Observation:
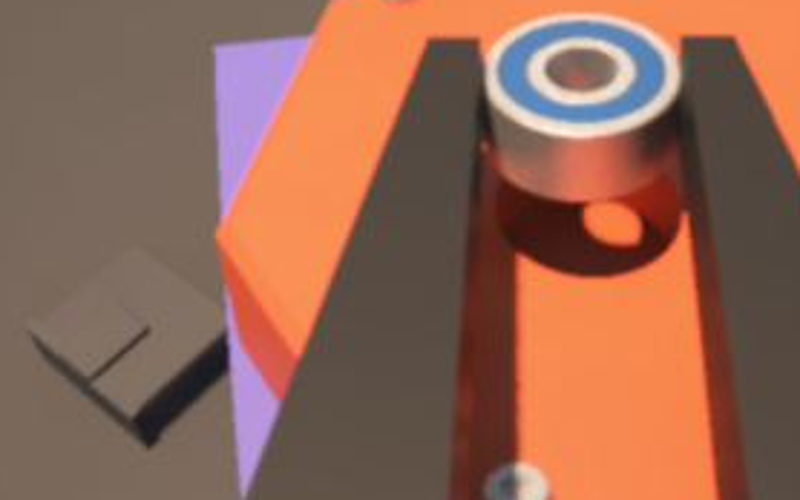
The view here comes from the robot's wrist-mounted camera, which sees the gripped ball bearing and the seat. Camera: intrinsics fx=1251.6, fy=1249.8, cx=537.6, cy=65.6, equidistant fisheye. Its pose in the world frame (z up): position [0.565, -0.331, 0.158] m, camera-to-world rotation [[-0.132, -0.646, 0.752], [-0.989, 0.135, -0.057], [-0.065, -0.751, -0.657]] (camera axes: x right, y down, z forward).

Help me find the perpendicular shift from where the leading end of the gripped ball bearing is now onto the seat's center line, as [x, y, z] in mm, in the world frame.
[-3.9, -0.9, -0.1]

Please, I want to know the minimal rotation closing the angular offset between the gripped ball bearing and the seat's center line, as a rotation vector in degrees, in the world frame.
[3, -3, 0]

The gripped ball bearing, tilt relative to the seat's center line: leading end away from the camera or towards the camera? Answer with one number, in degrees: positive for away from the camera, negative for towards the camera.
-2

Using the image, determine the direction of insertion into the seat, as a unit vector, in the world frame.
[-0.01, 0.11, -0.99]

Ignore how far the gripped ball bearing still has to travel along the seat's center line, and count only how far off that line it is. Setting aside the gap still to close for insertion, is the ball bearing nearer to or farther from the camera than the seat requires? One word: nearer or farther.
farther

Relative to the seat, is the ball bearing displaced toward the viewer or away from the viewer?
Away from the viewer

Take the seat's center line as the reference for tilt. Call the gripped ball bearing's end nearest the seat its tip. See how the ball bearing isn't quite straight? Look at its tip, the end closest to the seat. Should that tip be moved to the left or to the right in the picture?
Left

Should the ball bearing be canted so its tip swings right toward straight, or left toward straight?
Left

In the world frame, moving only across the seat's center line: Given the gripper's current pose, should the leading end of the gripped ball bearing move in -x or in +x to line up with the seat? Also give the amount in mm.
3.9 mm -x

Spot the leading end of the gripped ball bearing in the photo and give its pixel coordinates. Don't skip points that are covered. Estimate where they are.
(580, 135)

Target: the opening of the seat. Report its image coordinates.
(588, 206)

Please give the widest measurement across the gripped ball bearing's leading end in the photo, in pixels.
191

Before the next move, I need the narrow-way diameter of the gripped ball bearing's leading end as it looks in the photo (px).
123

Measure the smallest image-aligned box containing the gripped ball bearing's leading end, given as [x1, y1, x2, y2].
[485, 77, 676, 200]

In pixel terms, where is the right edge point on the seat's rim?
(683, 215)

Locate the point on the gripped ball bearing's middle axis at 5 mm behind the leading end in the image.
(581, 102)

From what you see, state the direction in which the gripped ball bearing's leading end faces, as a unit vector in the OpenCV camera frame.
[0.01, 0.80, 0.60]

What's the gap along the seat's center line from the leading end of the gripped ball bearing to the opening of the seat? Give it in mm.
8.2 mm

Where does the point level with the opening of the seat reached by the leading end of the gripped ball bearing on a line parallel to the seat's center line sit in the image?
(576, 184)
